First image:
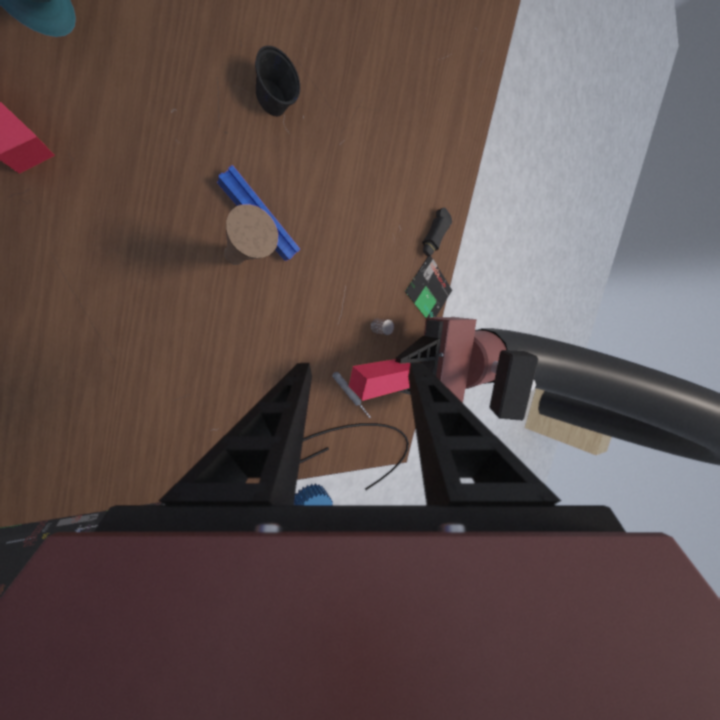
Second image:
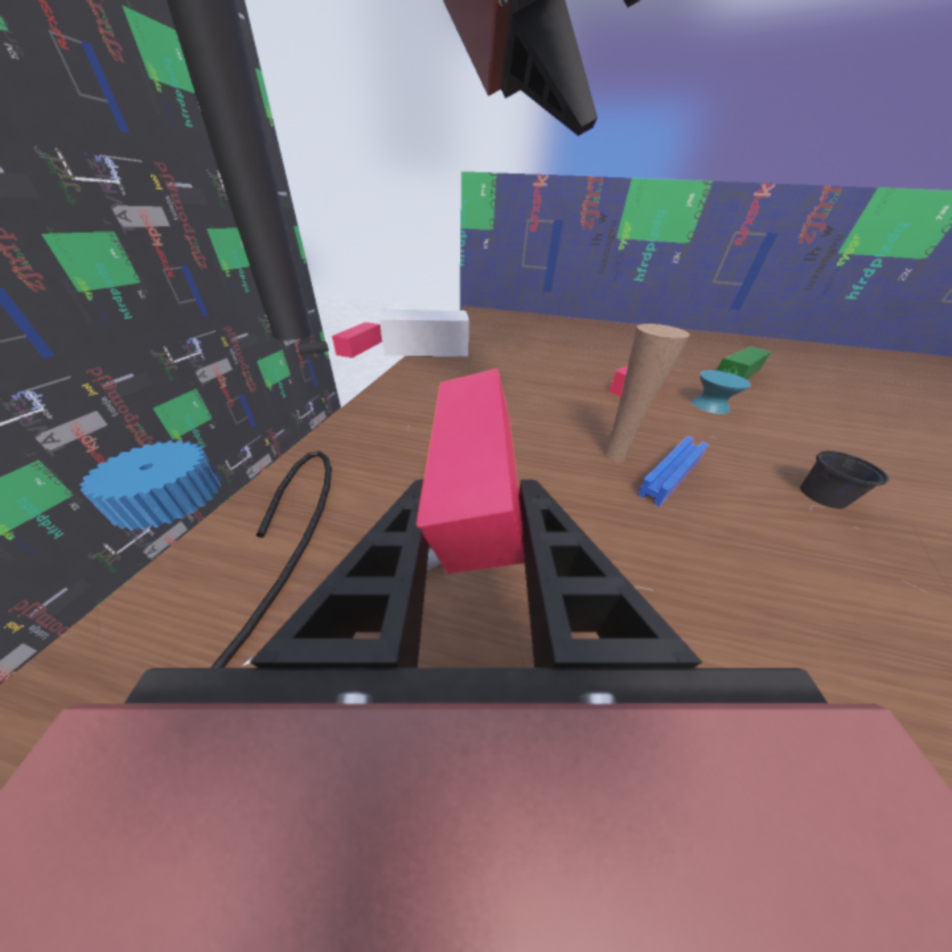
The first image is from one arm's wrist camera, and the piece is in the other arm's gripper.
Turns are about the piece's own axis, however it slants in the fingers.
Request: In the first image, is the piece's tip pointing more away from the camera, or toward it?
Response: toward
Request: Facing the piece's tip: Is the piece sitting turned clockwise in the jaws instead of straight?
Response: yes
